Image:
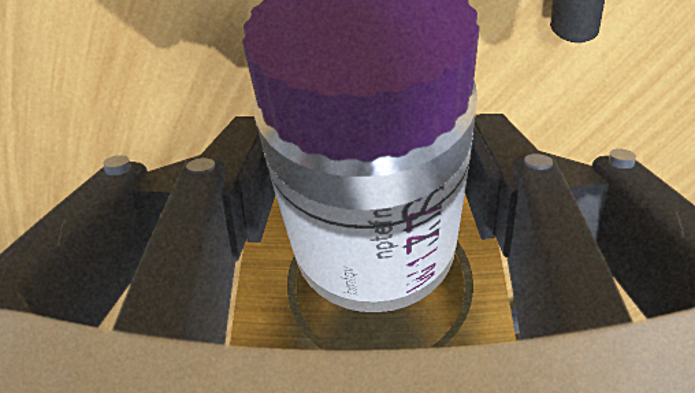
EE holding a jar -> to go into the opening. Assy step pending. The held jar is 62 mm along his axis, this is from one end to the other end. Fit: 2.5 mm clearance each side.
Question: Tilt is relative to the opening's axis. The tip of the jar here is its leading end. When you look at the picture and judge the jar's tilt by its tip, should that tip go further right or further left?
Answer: The tip should go further left.
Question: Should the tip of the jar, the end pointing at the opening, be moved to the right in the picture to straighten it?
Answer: No
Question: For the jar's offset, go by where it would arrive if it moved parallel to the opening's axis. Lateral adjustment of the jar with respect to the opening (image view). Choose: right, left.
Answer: Right
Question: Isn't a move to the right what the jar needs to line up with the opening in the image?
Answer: Yes
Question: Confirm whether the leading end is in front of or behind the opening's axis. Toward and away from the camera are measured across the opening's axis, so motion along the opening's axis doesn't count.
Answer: behind
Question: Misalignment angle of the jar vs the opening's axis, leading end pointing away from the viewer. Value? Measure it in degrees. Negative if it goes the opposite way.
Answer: -2
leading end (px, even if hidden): [375, 244]
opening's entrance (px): [380, 280]
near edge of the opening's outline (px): [380, 359]
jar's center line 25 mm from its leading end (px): [370, 176]
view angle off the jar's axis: 32°
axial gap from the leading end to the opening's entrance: 11.7 mm
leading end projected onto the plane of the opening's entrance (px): [375, 267]
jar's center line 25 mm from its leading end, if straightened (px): [374, 179]
